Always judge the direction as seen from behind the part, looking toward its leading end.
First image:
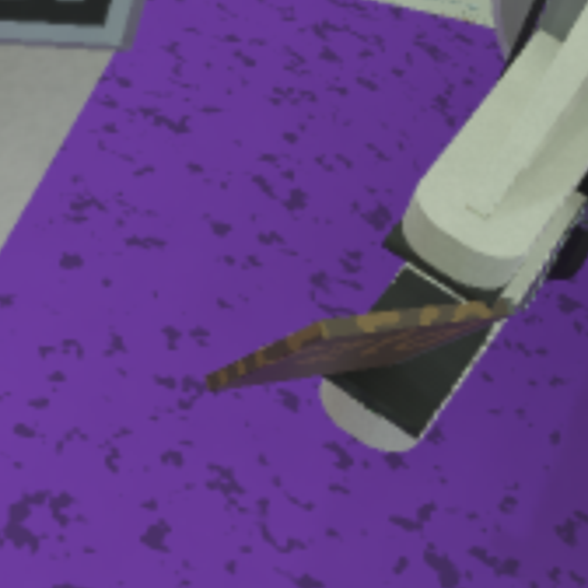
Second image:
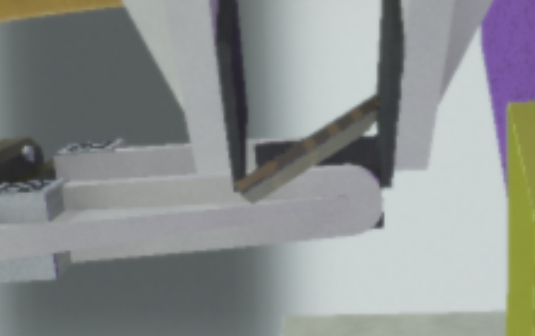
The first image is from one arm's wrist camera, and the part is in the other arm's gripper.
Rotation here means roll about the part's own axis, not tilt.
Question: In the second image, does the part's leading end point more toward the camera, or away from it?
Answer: Away
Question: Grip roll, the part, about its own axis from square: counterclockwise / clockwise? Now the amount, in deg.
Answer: 31.4 deg counterclockwise
